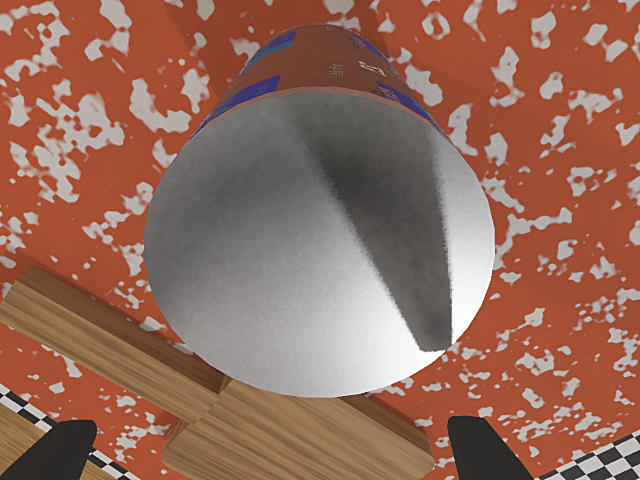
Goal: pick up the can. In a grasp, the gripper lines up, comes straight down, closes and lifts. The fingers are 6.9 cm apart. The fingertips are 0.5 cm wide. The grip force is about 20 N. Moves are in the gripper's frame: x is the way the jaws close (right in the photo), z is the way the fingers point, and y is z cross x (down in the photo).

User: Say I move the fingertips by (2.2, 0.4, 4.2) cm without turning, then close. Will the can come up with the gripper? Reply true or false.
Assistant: false

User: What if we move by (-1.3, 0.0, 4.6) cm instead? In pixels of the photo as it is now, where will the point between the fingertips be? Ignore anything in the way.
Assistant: (236, 295)

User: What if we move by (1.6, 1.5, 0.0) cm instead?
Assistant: (350, 475)

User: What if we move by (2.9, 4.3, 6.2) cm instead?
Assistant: (378, 371)
